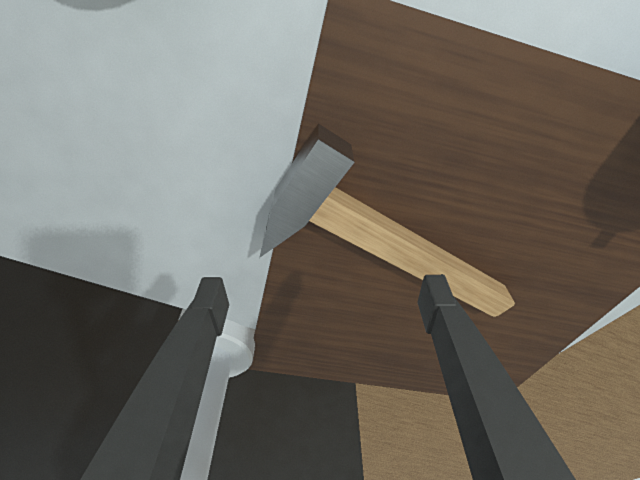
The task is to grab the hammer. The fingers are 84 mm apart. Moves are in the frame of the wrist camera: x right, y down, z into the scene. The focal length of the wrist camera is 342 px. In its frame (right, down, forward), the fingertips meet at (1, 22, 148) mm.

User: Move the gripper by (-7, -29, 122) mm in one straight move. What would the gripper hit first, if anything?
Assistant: The hammer

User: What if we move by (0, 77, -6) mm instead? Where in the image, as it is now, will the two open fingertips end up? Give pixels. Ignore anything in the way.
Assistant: (222, 477) and (424, 475)

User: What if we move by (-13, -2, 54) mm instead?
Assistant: (230, 274) and (371, 273)

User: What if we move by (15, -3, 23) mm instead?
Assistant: (269, 278) and (437, 276)

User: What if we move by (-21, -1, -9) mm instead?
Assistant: (167, 293) and (374, 290)

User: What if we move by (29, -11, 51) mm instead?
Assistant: (300, 258) and (444, 256)

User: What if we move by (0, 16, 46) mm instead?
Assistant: (248, 308) and (396, 306)

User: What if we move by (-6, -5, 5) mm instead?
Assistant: (215, 278) and (403, 275)

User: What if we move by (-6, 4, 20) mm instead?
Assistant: (225, 293) and (396, 291)
